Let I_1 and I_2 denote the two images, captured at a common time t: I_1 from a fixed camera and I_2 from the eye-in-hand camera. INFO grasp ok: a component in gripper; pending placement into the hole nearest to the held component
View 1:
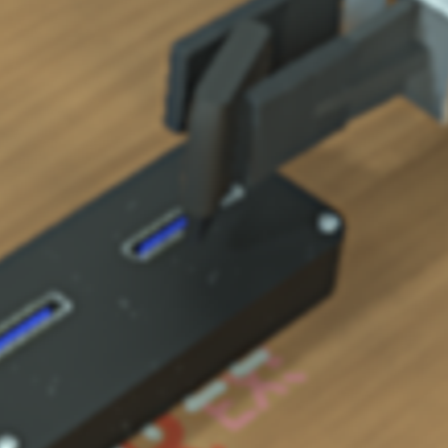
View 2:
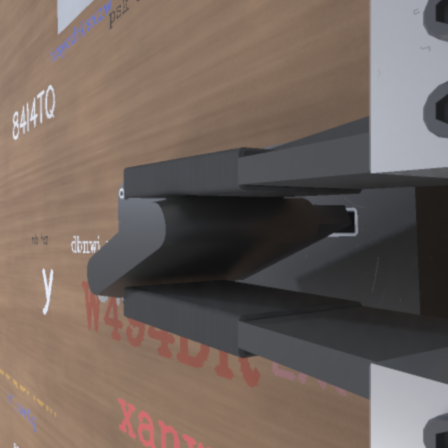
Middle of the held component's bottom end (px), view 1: (215, 200)
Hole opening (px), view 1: (182, 219)
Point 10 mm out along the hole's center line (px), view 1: (186, 188)
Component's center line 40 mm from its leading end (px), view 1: (231, 70)
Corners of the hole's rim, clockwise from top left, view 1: (124, 248), (224, 182), (239, 192), (139, 258)
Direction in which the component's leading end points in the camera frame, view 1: [-0.02, 0.71, 0.71]
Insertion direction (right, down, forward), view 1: [-0.02, 0.71, 0.71]
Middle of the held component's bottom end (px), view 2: (289, 246)
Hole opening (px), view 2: (291, 224)
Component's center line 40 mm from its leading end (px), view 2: (133, 252)
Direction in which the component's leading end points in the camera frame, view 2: [0.88, 0.00, 0.48]
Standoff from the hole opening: 6.5 mm
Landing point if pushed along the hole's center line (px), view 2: (309, 245)
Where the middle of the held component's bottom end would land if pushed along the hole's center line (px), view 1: (213, 220)
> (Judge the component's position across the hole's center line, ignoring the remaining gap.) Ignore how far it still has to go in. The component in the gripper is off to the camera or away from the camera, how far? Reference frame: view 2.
To the camera, 5.2 mm.
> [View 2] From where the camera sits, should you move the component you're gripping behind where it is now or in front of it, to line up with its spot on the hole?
Behind
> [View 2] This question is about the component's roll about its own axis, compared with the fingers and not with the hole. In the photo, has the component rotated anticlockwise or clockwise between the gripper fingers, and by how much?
It has rotated 25° anticlockwise between the fingers.
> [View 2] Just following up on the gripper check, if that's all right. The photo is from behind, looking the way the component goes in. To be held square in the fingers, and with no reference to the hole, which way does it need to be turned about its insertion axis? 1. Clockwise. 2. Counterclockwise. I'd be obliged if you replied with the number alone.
1
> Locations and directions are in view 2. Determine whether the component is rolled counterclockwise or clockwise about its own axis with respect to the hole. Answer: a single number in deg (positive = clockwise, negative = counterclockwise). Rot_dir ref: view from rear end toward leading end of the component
-22
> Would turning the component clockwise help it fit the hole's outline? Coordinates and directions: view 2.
Yes.
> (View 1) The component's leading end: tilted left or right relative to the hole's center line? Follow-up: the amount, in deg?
0 degrees
